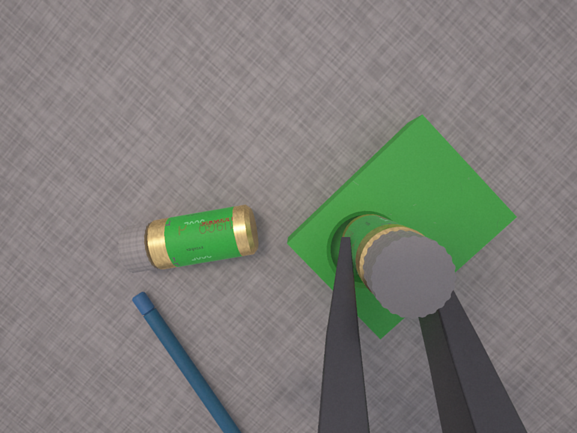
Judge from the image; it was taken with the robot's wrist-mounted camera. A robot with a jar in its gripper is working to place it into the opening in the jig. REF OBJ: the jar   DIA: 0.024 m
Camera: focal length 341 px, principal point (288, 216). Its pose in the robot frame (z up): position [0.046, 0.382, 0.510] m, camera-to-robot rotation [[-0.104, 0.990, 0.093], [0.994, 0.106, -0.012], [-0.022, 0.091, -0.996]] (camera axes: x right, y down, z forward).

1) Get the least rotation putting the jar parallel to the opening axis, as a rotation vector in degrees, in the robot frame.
[-1, 0, 0]
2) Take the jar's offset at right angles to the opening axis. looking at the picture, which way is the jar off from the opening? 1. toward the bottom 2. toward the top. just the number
2
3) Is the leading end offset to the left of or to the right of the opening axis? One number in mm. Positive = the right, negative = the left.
+0.5
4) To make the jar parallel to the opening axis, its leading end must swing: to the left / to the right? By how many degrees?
1° left
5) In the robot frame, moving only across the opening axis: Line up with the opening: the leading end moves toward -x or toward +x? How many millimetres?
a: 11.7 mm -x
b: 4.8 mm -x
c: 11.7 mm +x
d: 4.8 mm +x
d
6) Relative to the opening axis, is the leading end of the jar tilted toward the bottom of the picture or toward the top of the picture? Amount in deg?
0°
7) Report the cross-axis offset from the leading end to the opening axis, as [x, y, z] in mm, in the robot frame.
[4.8, 0.0, 0.0]
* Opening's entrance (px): (365, 250)
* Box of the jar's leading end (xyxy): [345, 218, 390, 262]
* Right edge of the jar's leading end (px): (390, 240)
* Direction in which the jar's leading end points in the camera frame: [0.03, -0.10, 0.99]
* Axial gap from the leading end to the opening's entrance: 2.5 mm
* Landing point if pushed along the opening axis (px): (367, 239)
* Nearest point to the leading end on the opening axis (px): (367, 251)
